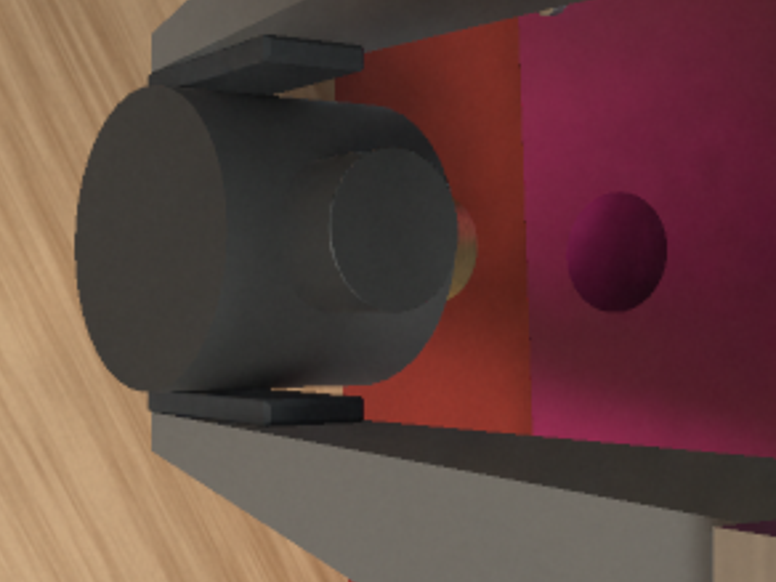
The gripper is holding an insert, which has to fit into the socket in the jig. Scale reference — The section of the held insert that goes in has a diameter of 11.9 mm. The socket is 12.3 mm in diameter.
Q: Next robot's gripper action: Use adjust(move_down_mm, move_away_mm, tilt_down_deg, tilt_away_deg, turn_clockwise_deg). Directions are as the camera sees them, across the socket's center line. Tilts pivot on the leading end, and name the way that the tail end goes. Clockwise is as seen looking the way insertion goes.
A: adjust(-0.2, -14.2, 0, 0, 0)
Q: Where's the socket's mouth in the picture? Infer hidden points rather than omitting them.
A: (614, 252)
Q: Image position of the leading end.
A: (439, 248)
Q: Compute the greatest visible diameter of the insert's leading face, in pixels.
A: 104 px
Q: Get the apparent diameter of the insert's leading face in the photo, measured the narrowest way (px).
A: 73 px
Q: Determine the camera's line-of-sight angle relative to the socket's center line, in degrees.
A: 40°
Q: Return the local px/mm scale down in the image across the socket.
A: 9.9
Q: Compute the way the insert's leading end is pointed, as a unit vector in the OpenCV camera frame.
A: [0.90, 0.00, 0.43]
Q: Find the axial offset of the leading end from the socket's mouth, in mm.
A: 10.2 mm
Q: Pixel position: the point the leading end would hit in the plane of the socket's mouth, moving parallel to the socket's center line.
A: (508, 250)
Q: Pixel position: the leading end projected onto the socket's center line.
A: (541, 250)
